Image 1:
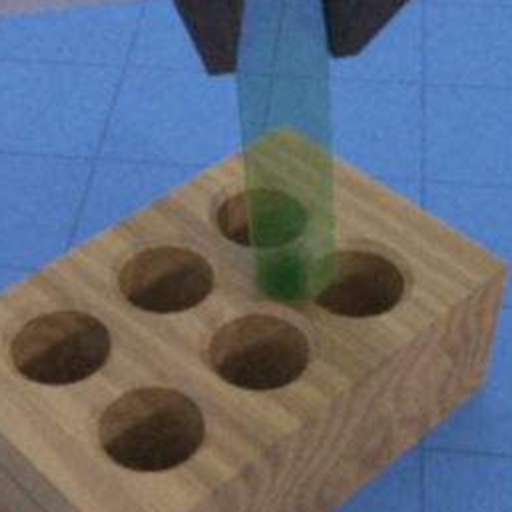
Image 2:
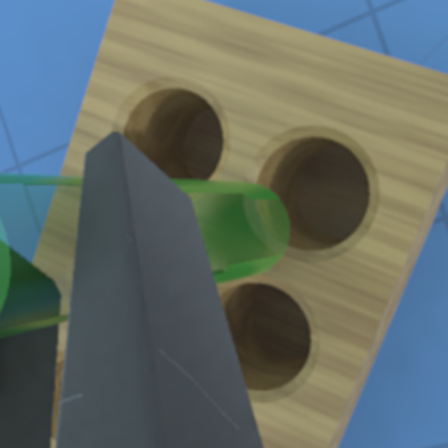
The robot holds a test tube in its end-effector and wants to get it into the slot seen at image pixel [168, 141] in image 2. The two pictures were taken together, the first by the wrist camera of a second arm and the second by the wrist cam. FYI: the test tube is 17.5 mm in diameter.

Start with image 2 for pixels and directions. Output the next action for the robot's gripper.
Tilt the test tube's rear end 5 degrees toward the viewer, pivoting on its tip. Shift the test tube 16 mm toward the top of the picture and 15 mm away from the viewer. Then guide it straight in.
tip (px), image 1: (294, 275)
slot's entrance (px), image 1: (261, 211)
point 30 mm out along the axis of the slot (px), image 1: (263, 103)
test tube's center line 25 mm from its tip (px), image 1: (289, 182)
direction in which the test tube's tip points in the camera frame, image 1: [0.10, 0.76, 0.65]
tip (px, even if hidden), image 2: (246, 229)
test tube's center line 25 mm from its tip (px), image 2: (190, 234)
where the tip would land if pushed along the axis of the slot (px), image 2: (247, 228)
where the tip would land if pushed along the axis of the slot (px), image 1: (294, 278)
